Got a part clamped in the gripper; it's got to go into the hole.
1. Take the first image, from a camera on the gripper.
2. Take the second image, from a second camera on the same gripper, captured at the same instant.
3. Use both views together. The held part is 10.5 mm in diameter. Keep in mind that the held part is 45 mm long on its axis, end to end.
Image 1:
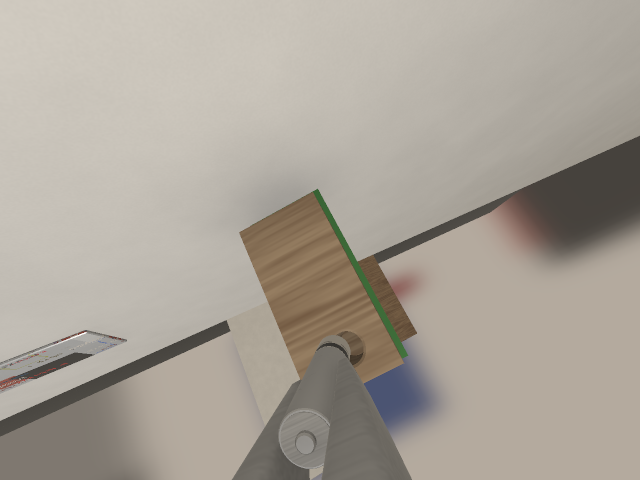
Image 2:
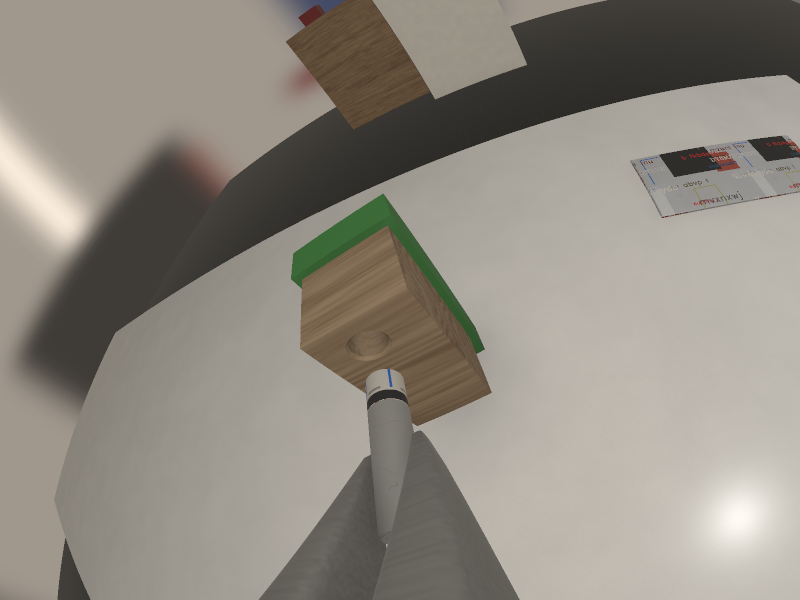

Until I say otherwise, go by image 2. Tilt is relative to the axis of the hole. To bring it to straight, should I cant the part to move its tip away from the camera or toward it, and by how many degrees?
Tip toward the camera, 13°
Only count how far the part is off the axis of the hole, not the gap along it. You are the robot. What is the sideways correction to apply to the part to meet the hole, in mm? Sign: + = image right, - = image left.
-2.6 mm
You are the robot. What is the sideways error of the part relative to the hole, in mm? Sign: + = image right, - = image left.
+2.6 mm
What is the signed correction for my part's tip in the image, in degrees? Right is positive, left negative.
-2°
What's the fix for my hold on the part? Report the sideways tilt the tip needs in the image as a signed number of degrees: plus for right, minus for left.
-2°
